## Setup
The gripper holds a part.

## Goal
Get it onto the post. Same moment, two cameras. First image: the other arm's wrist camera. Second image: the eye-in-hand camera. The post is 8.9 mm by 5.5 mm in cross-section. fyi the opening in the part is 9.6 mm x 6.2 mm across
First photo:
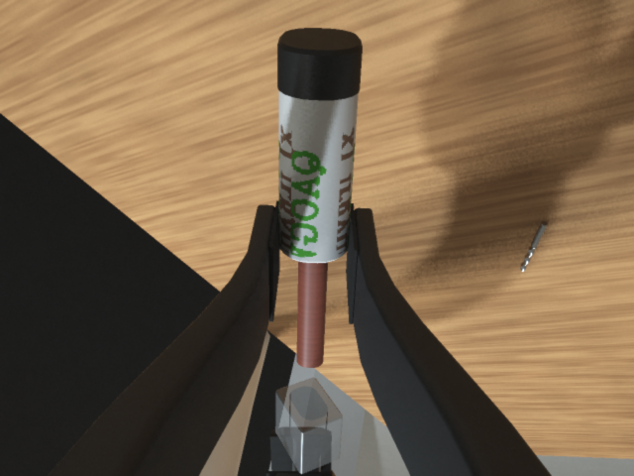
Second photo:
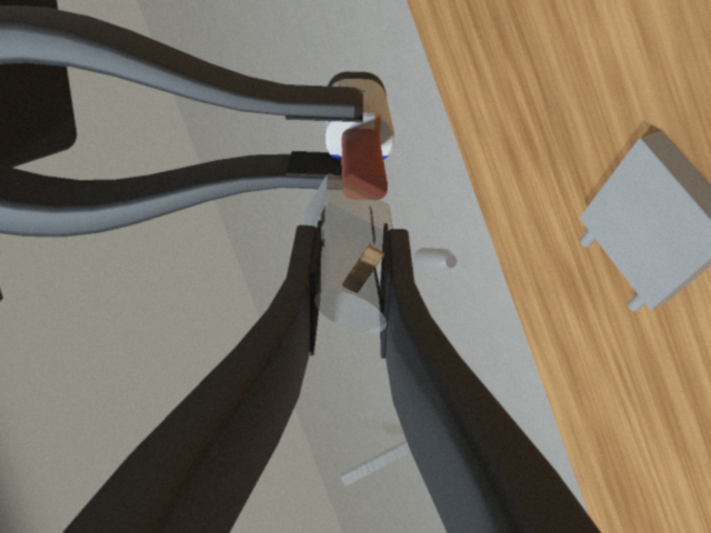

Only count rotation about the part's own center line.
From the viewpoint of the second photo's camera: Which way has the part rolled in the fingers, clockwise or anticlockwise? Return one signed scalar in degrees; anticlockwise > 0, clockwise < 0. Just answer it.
-28

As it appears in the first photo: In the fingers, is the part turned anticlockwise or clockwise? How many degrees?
28° anticlockwise

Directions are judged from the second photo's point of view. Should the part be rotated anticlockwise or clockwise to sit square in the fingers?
anticlockwise
